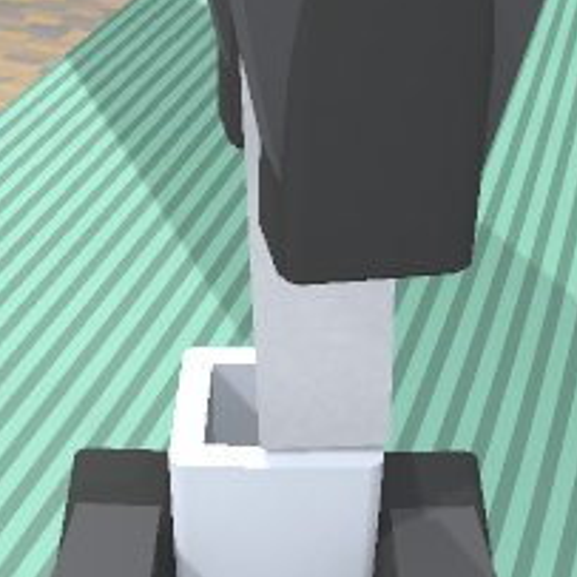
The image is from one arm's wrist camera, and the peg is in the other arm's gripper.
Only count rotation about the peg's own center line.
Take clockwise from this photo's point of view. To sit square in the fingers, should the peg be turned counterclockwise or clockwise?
counterclockwise
